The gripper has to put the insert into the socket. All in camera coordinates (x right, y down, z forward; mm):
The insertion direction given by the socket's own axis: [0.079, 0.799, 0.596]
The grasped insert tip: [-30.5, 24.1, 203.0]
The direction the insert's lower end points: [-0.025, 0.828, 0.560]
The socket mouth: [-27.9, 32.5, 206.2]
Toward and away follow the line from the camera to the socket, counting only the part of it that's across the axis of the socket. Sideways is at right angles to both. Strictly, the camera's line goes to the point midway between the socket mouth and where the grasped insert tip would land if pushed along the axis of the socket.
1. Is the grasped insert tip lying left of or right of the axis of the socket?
Left
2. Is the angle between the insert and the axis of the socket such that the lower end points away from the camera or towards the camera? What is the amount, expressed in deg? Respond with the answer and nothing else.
1.0° towards
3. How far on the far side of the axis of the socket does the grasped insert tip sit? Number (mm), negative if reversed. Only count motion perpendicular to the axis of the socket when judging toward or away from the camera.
+2.9
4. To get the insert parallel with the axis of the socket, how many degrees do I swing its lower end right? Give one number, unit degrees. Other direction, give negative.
+6.5
